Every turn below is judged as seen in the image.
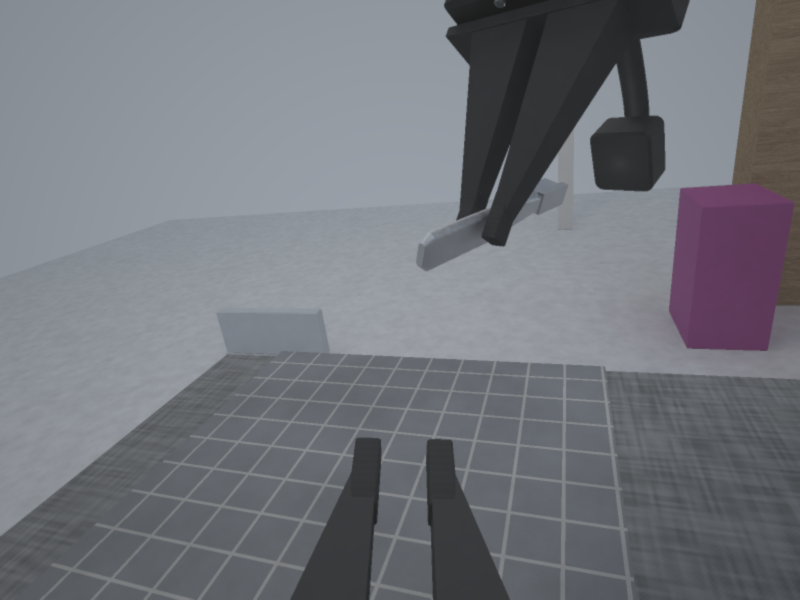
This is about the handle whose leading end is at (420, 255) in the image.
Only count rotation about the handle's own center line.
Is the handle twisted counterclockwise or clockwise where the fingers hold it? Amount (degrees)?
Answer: Clockwise, 19°
